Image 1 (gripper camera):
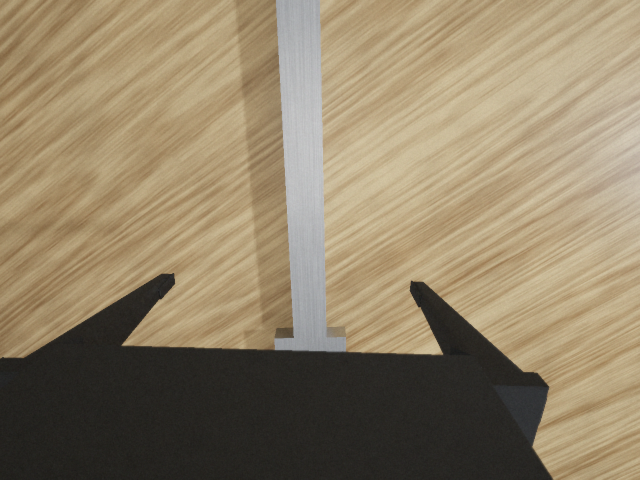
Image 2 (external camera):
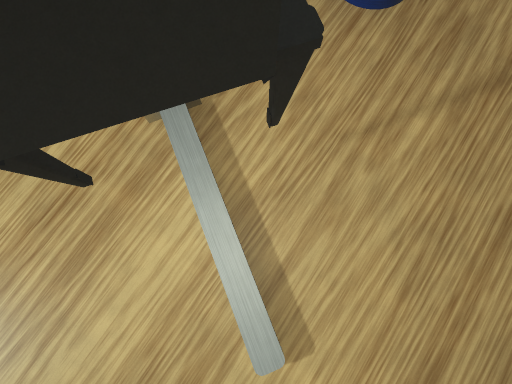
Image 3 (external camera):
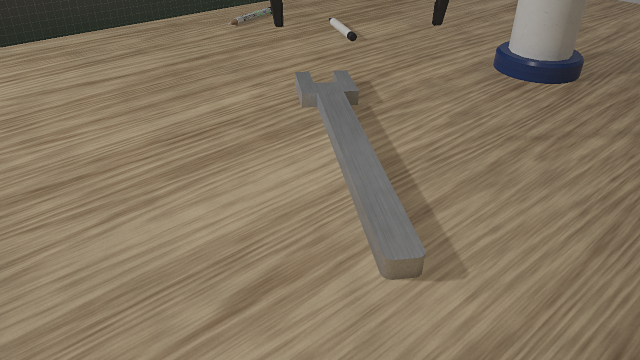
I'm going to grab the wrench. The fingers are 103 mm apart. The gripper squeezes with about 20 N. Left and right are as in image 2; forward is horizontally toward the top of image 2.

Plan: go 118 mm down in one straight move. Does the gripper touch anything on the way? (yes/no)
yes
